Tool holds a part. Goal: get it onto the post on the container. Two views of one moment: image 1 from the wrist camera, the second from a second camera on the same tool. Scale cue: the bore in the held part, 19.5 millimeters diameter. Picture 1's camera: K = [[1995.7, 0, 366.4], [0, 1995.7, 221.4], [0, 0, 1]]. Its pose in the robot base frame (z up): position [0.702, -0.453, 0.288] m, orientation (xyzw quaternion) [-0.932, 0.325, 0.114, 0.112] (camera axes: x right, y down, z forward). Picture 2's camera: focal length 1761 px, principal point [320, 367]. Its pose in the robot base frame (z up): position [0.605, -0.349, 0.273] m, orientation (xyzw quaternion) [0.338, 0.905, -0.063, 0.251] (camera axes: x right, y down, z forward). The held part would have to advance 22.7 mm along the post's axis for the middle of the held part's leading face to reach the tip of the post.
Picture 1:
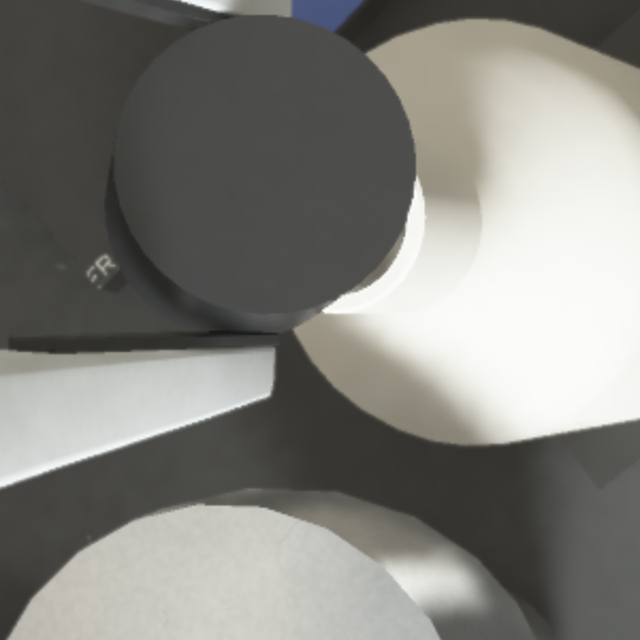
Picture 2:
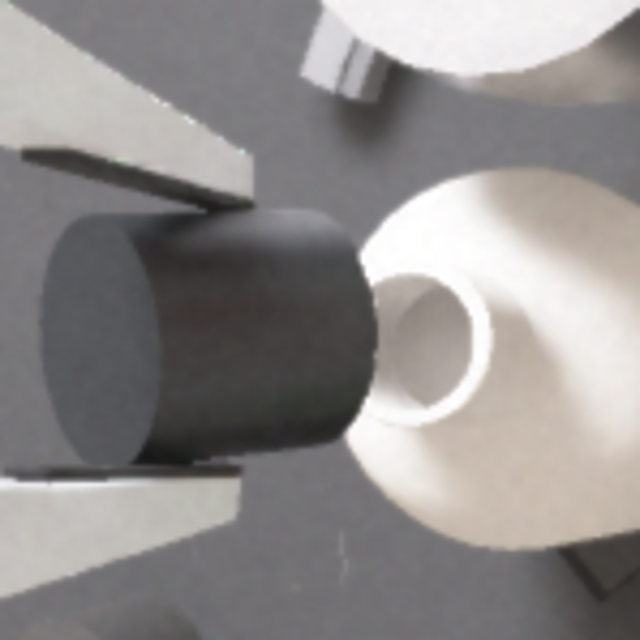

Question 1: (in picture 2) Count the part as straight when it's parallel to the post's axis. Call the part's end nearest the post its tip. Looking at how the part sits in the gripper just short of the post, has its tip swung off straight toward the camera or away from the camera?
Its tip has swung 31° toward the camera.
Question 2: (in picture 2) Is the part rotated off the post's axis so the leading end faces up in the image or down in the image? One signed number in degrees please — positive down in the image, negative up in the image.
-11
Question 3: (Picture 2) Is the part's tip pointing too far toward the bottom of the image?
No
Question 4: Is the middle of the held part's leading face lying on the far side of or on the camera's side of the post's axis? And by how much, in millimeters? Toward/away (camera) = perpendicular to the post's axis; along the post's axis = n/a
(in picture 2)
far side, 1 mm
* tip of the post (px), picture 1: [334, 217]
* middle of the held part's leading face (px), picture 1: [238, 208]
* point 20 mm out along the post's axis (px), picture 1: [238, 207]
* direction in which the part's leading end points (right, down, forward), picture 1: [-0.16, 0.14, 0.98]
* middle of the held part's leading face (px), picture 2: [308, 327]
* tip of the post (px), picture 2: [407, 342]
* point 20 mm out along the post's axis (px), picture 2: [333, 330]
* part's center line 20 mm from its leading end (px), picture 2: [117, 342]
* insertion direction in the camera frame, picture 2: [0.40, 0.04, 0.92]
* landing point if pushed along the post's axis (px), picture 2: [395, 340]
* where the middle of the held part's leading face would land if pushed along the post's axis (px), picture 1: [347, 219]
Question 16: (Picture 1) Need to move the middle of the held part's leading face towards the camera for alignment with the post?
no
